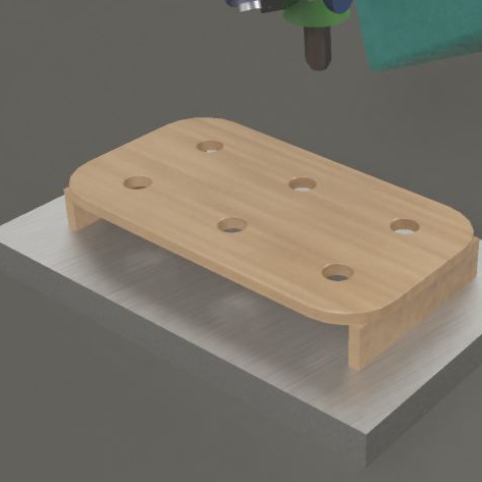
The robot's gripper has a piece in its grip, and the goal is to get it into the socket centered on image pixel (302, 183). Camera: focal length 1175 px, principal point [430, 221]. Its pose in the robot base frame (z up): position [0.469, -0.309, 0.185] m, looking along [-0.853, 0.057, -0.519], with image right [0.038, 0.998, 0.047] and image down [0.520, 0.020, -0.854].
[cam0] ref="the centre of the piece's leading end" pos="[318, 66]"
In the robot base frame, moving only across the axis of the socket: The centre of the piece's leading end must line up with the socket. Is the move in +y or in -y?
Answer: -y
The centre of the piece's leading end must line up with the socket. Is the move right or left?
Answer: left
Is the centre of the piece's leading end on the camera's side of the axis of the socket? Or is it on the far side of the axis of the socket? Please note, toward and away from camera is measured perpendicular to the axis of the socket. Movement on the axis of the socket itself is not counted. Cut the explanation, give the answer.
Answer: far side
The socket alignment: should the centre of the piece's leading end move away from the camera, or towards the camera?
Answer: towards
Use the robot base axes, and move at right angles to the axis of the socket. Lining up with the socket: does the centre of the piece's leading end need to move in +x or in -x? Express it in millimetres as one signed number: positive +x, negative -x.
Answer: 16.7
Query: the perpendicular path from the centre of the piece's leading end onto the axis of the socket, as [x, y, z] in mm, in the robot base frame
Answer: [16.7, -3.5, 0.0]
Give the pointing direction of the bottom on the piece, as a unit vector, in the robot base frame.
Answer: [-0.03, 0.03, -1.00]
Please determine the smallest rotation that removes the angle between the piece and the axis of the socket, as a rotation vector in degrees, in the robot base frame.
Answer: [-2, -2, 0]
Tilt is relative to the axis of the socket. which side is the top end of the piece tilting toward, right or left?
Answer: left
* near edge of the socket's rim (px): [302, 190]
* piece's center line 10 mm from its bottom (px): [317, 30]
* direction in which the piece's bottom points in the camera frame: [-0.02, 0.84, 0.55]
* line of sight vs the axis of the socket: 60°
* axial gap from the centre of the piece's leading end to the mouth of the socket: 25.0 mm
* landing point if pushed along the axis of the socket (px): [318, 153]
